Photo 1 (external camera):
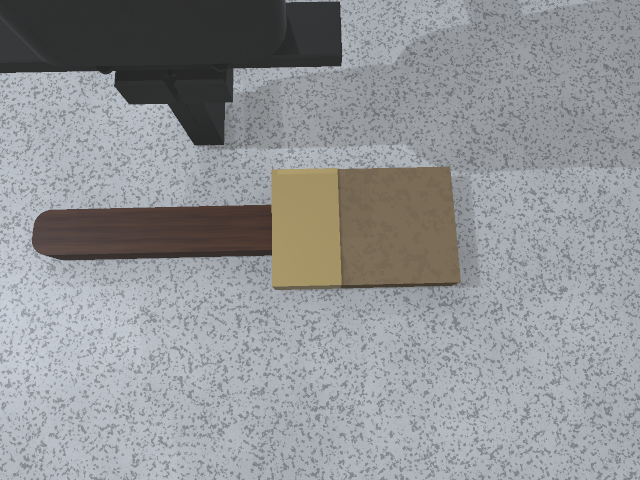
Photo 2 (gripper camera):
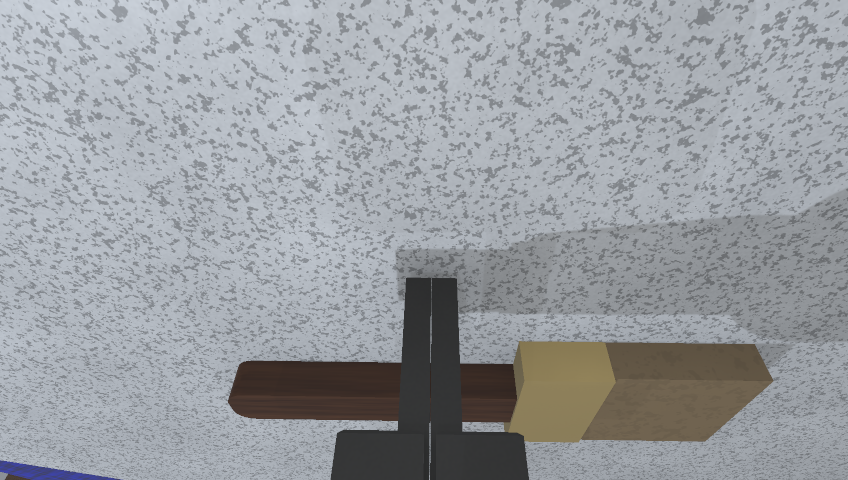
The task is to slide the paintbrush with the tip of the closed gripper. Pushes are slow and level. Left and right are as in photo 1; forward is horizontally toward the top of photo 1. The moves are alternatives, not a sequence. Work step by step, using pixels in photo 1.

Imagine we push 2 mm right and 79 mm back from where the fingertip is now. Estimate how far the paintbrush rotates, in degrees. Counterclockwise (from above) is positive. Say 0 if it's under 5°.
Center of mass: (285, 230)
Path: (210, 121) to (204, 308)
Looking along the push, its line passes 32 mm right of the center of mass.
Pushing on the right turns it counterclockwise.
Answer: 35

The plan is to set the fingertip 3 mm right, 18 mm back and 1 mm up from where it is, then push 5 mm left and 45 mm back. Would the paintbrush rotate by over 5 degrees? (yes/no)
Center of mass: (285, 230)
Path: (215, 159) to (197, 268)
Looking along the push, its line passes 33 mm right of the center of mass.
Pushing on the right turns it counterclockwise.
Answer: yes

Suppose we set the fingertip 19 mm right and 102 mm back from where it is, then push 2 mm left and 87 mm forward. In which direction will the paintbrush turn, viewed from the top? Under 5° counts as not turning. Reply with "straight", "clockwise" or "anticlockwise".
Center of mass: (285, 230)
Path: (246, 369) to (248, 152)
Looking along the push, its line passes 15 mm left of the center of mass.
Pushing on the left turns it clockwise.
Answer: clockwise

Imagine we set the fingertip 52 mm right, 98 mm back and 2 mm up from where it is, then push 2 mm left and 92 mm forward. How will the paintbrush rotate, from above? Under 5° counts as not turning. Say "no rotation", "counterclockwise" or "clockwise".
Center of mass: (285, 230)
Path: (335, 359) to (328, 131)
Looking along the push, its line passes 18 mm right of the center of mass.
Pushing on the right turns it counterclockwise.
Answer: counterclockwise
